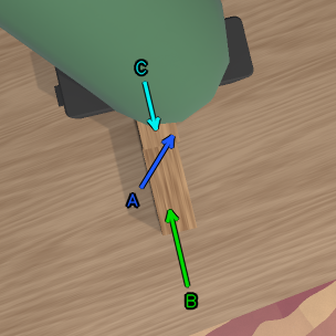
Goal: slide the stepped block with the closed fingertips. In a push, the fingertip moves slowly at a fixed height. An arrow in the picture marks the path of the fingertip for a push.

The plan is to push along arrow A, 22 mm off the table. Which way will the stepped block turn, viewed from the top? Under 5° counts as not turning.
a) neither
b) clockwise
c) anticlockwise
a

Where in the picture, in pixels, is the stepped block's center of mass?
(161, 153)
